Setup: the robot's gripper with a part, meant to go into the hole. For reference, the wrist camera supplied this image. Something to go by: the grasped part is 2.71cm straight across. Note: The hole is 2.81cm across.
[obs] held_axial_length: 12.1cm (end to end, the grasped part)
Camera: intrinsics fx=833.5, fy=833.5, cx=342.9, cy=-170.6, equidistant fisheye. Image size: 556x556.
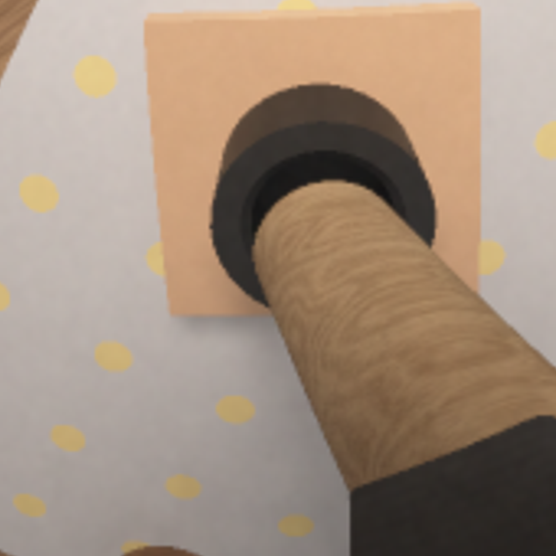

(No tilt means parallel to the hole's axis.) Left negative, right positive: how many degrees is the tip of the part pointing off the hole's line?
-11°

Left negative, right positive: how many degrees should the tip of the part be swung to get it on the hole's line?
11°

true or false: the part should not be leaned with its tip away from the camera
true

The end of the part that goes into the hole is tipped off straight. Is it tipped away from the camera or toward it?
away
